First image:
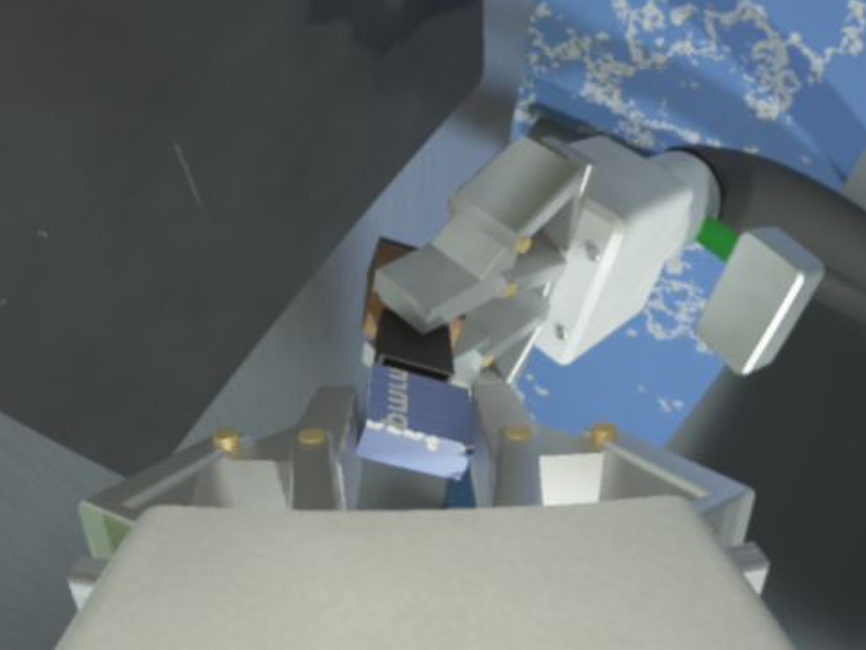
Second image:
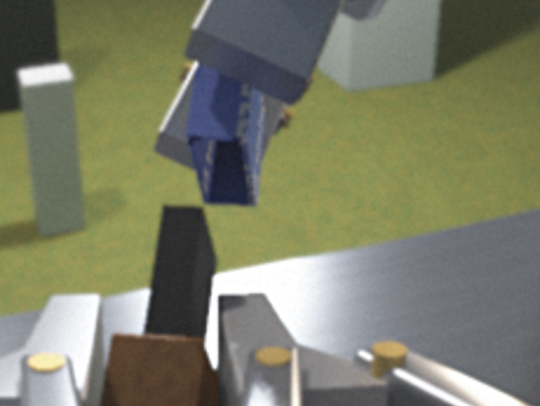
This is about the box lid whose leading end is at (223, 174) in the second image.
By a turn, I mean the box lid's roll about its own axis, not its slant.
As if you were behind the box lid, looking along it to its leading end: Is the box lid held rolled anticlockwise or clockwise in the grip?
Clockwise
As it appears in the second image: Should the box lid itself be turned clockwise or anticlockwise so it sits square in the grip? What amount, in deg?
Clockwise, 20°
